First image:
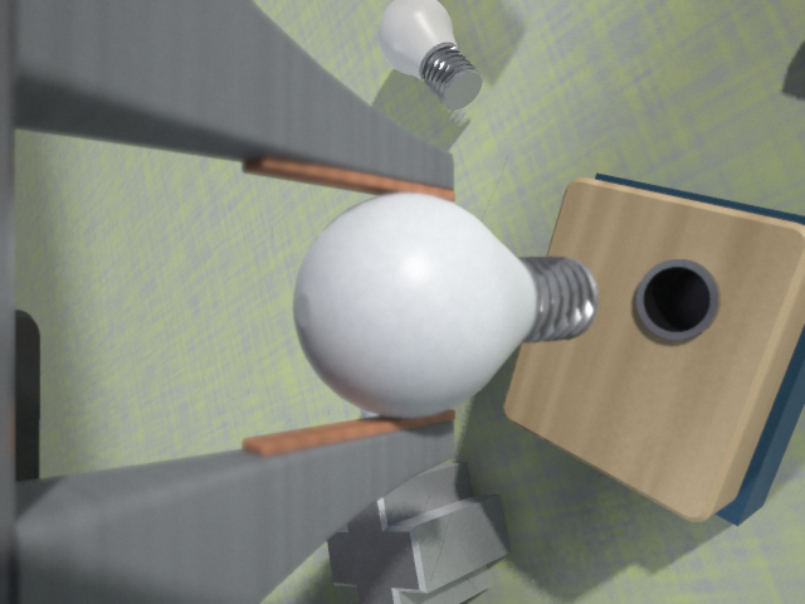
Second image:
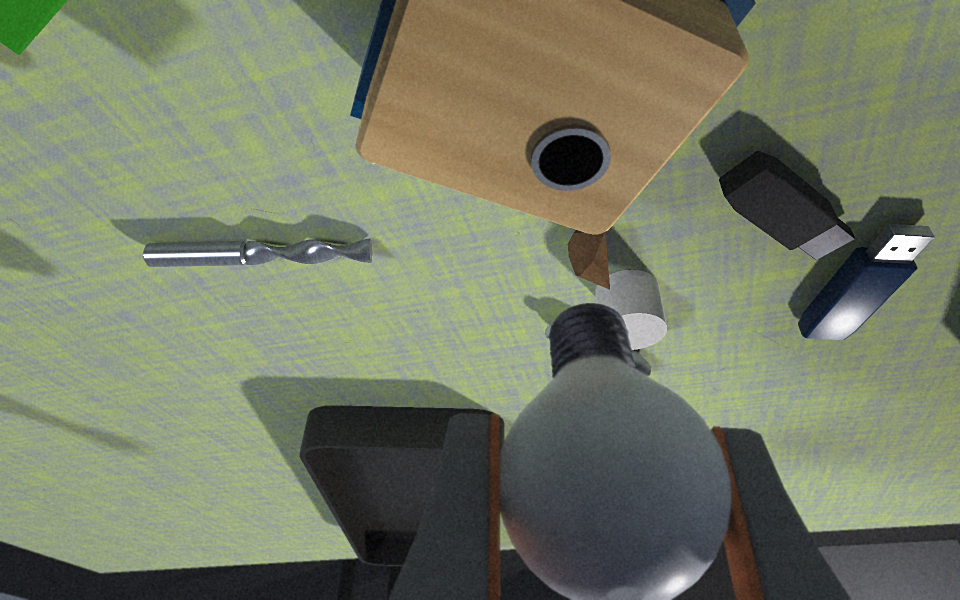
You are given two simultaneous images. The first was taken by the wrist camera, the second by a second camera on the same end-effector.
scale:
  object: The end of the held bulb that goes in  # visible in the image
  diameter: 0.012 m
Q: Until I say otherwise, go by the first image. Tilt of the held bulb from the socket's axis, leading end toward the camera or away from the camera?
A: Toward
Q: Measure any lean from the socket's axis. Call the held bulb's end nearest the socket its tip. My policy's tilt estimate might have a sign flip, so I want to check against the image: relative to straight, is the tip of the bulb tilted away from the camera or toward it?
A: The tip is tilted toward the camera.
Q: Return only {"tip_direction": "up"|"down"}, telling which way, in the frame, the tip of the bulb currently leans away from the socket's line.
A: {"tip_direction": "up"}
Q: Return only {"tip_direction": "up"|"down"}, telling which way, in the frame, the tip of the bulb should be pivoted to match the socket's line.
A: {"tip_direction": "down"}
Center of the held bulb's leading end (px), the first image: [568, 298]
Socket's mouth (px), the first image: [675, 299]
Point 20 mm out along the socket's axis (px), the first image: [629, 298]
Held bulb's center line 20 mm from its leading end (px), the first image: [455, 303]
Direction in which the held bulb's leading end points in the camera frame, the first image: [0.85, -0.04, 0.53]
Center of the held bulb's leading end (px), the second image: [587, 330]
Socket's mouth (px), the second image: [570, 161]
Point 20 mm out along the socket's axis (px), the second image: [578, 237]
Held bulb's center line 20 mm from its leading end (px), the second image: [602, 434]
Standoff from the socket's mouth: 40 mm
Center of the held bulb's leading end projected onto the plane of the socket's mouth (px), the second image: [570, 161]
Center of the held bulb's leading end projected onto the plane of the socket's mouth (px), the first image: [675, 299]
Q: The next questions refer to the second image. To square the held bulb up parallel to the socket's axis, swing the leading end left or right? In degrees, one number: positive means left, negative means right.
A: -1.5
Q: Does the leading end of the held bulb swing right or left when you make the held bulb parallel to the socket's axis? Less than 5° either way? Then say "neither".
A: neither
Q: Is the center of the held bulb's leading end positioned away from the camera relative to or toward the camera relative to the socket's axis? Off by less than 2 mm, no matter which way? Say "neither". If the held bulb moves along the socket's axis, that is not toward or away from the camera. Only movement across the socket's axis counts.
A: neither
